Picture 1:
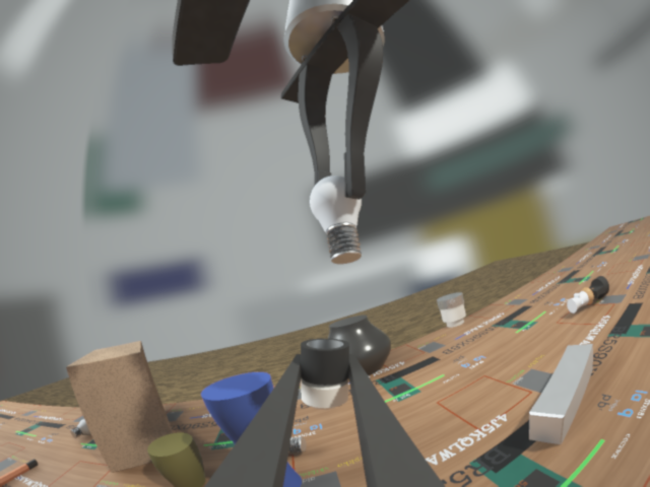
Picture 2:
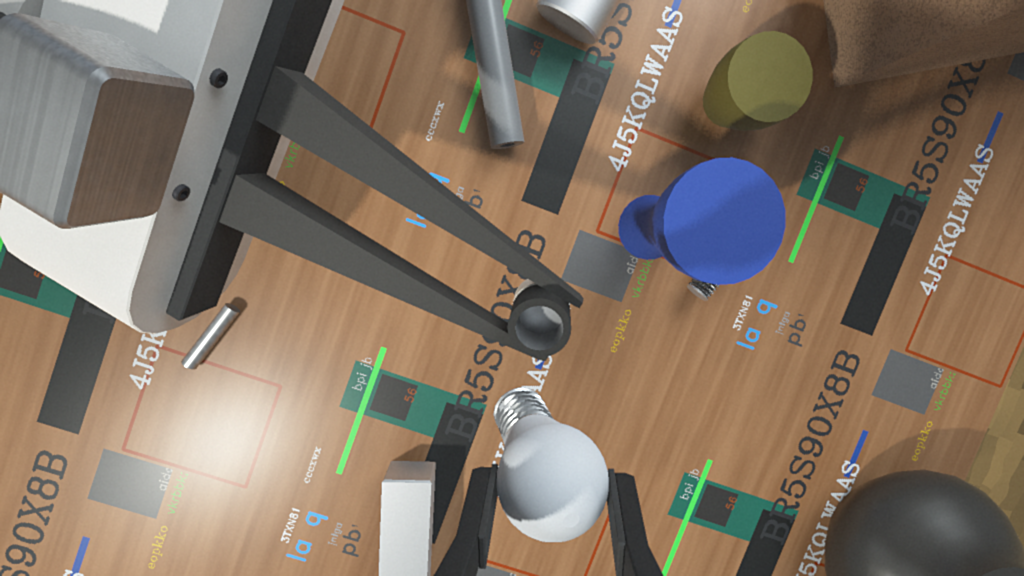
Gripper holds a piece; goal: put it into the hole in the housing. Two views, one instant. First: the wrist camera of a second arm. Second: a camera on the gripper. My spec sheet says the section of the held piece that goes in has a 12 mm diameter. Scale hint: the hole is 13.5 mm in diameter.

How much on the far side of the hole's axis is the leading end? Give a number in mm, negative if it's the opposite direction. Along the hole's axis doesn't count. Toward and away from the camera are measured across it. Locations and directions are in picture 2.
7

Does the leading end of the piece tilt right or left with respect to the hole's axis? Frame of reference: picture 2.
Left

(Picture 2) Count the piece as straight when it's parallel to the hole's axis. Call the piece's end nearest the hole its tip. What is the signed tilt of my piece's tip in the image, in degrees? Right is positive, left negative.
-18.8°

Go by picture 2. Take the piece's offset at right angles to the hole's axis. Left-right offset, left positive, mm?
3 mm

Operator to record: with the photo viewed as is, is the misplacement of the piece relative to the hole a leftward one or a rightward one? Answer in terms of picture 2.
Leftward
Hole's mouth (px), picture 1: (324, 343)
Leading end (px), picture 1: (346, 258)
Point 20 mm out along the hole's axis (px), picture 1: (324, 290)
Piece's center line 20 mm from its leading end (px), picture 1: (337, 212)
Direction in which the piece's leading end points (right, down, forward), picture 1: [0.14, 0.91, -0.40]
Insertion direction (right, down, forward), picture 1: [0.00, 0.99, -0.12]
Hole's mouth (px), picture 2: (539, 328)
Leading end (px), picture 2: (518, 409)
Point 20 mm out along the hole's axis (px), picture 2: (536, 359)
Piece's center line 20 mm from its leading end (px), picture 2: (544, 463)
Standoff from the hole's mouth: 32 mm
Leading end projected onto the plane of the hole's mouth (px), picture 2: (526, 350)
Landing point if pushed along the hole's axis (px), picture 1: (346, 343)
